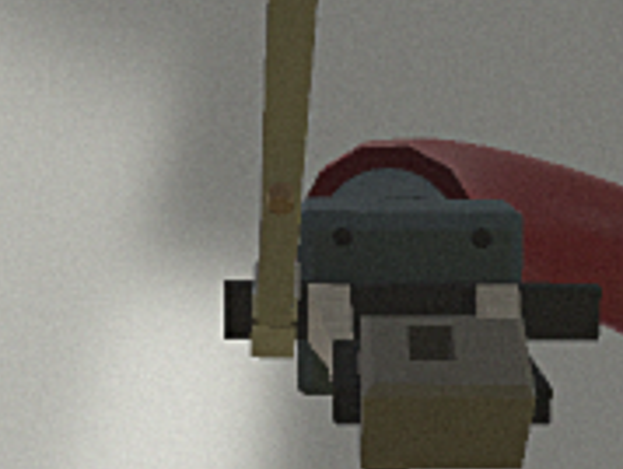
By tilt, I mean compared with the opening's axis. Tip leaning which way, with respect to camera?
Away from the camera.
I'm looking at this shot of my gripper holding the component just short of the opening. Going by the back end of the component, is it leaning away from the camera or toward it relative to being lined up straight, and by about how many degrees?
Toward the camera, 4°
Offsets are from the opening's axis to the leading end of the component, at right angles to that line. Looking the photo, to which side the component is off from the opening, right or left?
Left
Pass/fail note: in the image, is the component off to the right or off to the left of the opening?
Off to the left
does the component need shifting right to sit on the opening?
yes
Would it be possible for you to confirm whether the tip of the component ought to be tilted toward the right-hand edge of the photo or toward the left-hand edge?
It ought to be tilted toward the right-hand edge.
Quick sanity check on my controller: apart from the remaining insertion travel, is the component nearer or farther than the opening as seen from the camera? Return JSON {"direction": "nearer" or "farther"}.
{"direction": "nearer"}
